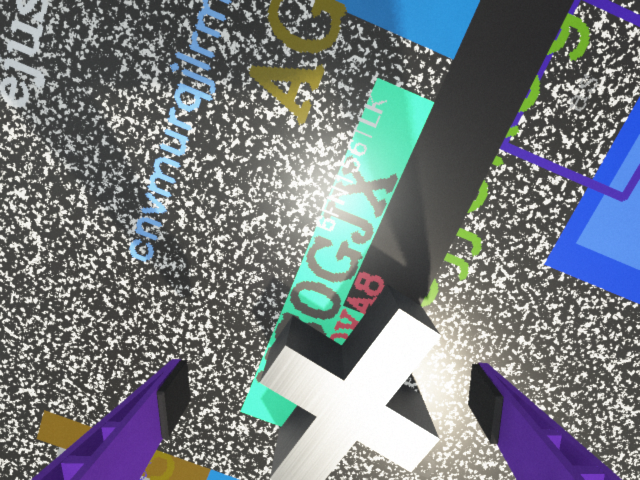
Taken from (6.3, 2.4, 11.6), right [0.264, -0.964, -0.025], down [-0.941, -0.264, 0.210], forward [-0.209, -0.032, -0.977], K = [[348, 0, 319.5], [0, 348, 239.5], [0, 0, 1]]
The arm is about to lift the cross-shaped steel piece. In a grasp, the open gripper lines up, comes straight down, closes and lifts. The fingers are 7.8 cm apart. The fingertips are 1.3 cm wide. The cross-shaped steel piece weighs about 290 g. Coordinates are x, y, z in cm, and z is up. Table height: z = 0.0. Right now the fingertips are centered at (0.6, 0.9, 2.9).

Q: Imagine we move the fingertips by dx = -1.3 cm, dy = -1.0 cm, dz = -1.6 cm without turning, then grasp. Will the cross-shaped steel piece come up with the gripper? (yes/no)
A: yes
